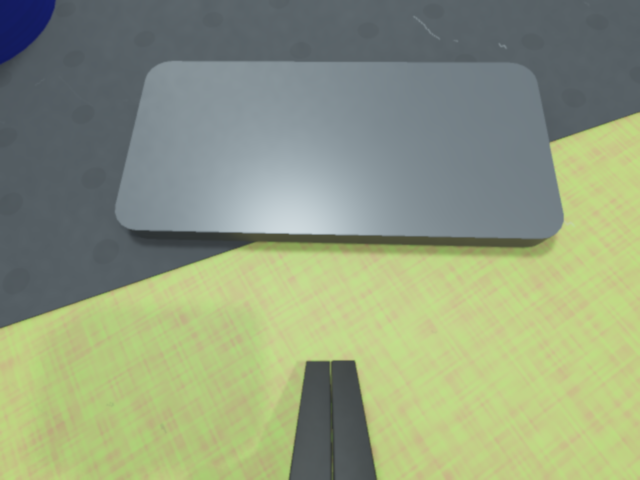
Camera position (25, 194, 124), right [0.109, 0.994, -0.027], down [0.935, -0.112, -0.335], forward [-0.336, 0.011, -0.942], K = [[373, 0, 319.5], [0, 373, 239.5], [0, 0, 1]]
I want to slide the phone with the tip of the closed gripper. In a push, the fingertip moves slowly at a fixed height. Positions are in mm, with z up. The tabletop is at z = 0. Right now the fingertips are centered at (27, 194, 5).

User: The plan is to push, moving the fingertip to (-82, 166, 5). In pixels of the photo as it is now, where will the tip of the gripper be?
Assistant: (226, 94)

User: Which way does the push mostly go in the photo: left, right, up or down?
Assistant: up

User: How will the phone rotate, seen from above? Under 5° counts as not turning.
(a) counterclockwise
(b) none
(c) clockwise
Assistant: c

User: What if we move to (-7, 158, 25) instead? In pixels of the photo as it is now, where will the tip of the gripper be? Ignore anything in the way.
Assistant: (188, 263)
